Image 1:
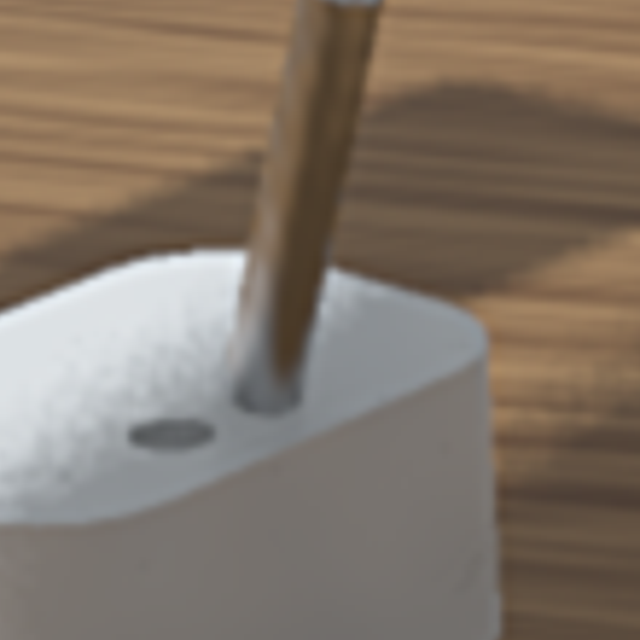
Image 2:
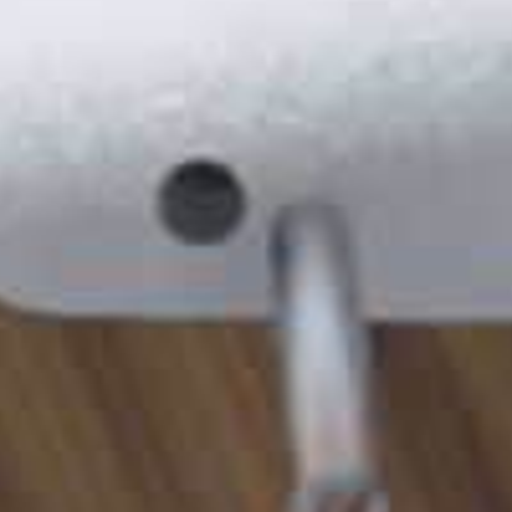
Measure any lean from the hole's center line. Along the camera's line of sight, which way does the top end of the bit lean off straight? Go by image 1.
Toward the camera
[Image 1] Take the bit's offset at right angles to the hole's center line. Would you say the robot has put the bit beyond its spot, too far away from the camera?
Yes
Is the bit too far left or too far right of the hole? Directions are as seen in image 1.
right
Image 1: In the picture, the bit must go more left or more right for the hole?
More left
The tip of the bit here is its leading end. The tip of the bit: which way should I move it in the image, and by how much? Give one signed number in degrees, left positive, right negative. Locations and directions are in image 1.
-13°
